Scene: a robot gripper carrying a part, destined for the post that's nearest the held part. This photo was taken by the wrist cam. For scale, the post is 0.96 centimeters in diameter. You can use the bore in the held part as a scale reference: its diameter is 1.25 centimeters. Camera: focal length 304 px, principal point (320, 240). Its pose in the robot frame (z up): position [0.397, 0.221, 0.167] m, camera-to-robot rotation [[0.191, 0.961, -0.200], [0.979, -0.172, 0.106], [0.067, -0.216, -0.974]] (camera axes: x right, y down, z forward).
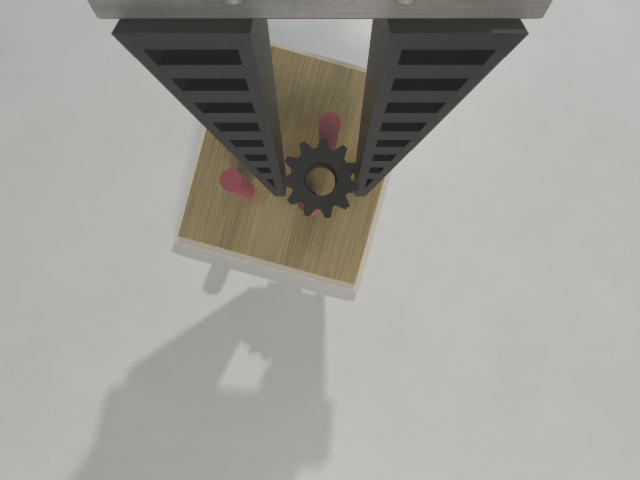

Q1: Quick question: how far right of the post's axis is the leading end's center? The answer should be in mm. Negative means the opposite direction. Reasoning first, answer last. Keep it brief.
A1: Leading end at (320, 182), post at (308, 201)
Gap along the axis ≈ 1.5 mm
Pushed straight on, it lands at (320, 182)
Its miss has a component of 12.2 px right
Scale that way ≈ 2.32 px/mm
Offset = 12.2 / 2.32 = 5.3 mm
Final answer: +5.3
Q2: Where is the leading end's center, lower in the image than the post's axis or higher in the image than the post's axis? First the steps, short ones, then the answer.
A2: Leading end at (320, 182), post at (308, 201)
Gap along the axis ≈ 1.5 mm
Pushed straight on, it lands at (320, 182)
Its miss has a component of 18.9 px up in the image
Scale that way ≈ 2.33 px/mm
Offset = 18.9 / 2.33 = 8.1 mm
Final answer: higher
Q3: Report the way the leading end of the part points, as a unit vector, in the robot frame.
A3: [-0.31, 0.12, -0.94]
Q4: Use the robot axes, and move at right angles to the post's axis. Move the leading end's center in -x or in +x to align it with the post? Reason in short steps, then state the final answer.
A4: Move right ≈ -5.3 mm, along [0.19, 0.98, 0.06]
Move down in the image ≈ 8.1 mm, along [0.96, -0.17, -0.24]
x: -5.3 × 0.19 + 8.1 × 0.96 = 6.8 mm
Final answer: +x
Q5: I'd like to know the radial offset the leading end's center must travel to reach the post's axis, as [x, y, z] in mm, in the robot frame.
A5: [6.8, -6.5, -2.3]
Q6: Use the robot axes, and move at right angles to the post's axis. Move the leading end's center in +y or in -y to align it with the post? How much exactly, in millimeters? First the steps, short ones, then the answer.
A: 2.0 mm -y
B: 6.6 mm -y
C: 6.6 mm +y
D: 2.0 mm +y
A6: Move right ≈ -5.3 mm, along [0.19, 0.98, 0.06]
Move down in the image ≈ 8.1 mm, along [0.96, -0.17, -0.24]
y: -5.3 × 0.98 + 8.1 × -0.17 = -6.6 mm
Final answer: B
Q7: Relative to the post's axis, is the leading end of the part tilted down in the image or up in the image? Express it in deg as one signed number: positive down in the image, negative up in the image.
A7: -5
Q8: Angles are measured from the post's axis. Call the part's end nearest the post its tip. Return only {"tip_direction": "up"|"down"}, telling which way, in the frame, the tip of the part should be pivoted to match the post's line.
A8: {"tip_direction": "down"}
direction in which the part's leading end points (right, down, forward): [0.00, -0.11, 0.99]
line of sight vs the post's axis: 6°
